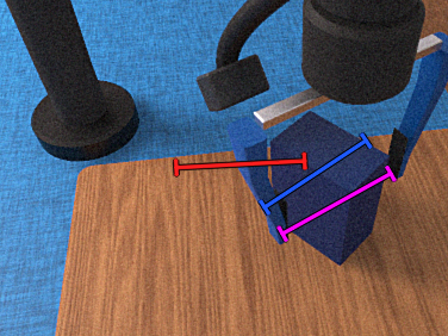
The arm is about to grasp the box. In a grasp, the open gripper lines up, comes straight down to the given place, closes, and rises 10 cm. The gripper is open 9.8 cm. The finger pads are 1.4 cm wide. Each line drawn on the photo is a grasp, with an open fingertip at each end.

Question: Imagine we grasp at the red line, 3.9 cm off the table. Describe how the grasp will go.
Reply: A finger hits the box on the way in.
